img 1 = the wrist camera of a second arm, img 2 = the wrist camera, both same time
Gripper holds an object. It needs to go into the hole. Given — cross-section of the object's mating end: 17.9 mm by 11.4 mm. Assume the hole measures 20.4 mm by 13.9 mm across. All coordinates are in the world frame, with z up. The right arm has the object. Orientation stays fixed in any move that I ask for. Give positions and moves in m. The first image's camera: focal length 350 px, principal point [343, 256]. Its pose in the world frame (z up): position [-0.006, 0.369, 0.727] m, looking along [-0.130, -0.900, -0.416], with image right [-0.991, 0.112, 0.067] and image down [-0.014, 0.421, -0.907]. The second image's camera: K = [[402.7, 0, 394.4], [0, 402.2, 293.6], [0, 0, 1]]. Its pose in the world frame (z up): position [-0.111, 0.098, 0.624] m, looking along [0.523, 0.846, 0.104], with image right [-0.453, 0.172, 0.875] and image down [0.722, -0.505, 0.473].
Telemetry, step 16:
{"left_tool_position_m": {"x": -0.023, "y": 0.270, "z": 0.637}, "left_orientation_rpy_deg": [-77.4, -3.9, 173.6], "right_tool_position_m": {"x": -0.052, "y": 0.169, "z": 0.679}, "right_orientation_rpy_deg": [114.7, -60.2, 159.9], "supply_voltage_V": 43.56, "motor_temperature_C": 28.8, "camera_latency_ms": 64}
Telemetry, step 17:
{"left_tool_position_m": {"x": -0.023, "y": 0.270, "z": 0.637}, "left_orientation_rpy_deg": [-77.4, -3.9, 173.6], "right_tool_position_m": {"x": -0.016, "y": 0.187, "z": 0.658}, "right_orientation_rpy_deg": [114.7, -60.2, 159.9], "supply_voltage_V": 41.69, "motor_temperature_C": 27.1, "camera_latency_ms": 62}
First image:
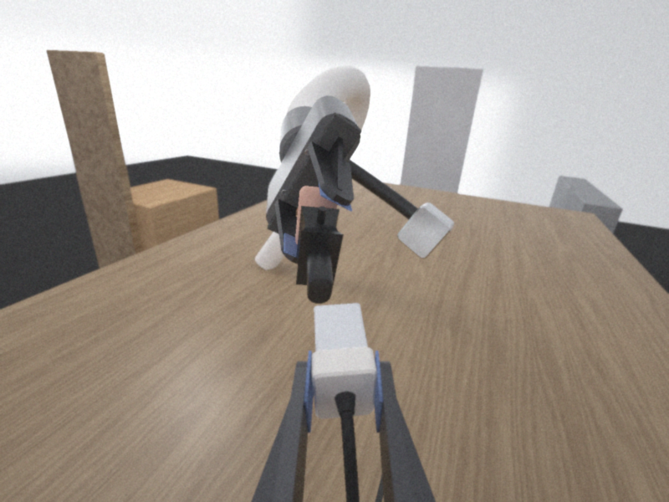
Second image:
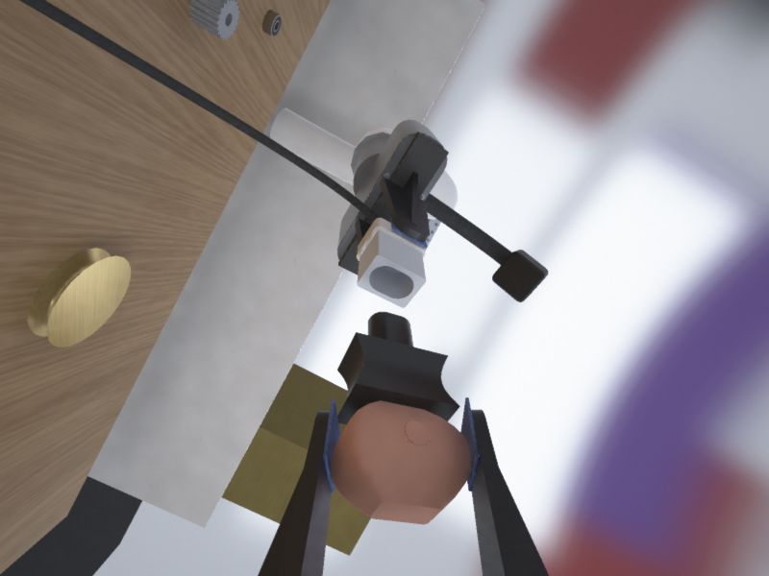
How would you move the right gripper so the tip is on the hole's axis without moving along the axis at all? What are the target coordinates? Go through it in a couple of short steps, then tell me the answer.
Now at {"x": -0.016, "y": 0.187, "z": 0.658}
Move by {"x": -0.007, "y": 0.000, "z": -0.002}
x: -0.016 - 0.007 = -0.023
y: 0.187 + 0.000 = 0.187
z: 0.658 - 0.002 = 0.656
So: {"x": -0.023, "y": 0.187, "z": 0.656}

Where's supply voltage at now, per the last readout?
41.69 V

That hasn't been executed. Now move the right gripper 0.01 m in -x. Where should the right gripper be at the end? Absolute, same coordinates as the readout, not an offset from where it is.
{"x": -0.026, "y": 0.187, "z": 0.658}
